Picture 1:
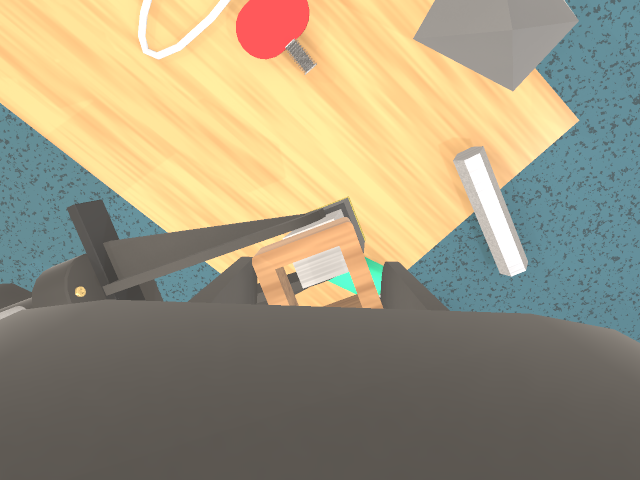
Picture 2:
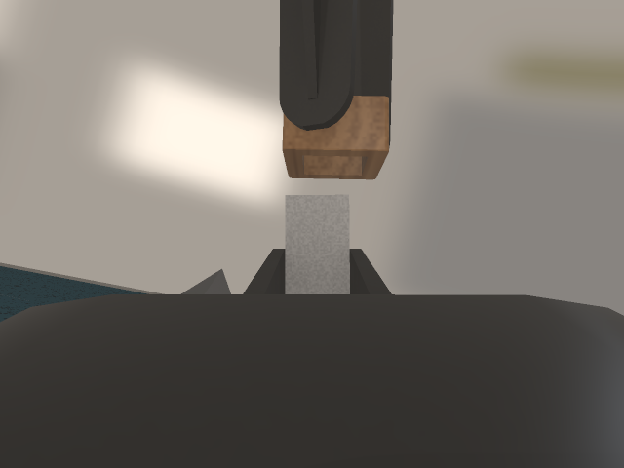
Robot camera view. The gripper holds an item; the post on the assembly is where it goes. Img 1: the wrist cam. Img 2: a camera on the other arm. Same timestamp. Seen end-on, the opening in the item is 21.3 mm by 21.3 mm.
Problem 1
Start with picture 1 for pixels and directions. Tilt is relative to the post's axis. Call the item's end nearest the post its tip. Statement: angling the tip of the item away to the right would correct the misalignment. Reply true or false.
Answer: true
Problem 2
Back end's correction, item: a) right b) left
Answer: b
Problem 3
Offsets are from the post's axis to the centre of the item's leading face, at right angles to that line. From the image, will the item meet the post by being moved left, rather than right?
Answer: Yes
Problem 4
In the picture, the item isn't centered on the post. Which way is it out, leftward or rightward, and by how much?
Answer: Rightward, 1.8 mm
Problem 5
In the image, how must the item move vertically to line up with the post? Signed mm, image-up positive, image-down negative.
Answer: +5.8 mm
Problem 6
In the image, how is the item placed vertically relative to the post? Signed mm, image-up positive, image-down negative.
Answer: -5.8 mm
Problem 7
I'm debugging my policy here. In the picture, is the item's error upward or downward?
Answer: Downward
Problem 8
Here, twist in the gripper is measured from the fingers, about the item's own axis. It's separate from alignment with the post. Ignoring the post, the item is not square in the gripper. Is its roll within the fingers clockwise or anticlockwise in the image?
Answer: Anticlockwise
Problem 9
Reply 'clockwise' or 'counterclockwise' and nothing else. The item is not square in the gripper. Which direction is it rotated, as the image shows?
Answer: counterclockwise
